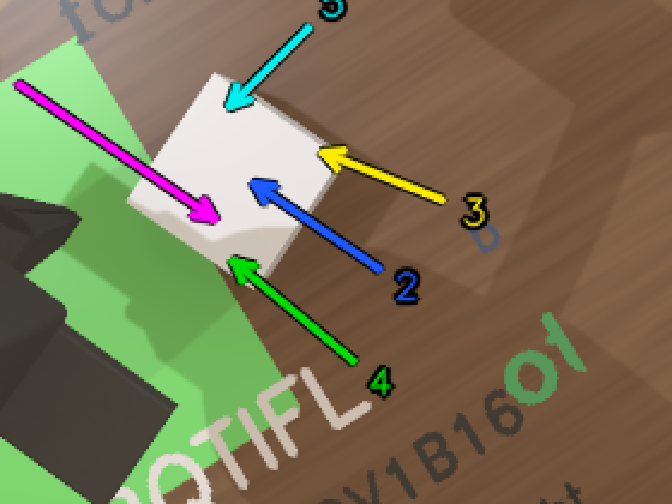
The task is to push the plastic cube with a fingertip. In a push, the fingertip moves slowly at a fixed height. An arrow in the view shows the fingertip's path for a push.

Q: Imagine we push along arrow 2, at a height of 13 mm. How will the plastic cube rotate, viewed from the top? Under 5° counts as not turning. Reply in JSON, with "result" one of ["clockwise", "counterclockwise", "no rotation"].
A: {"result": "no rotation"}
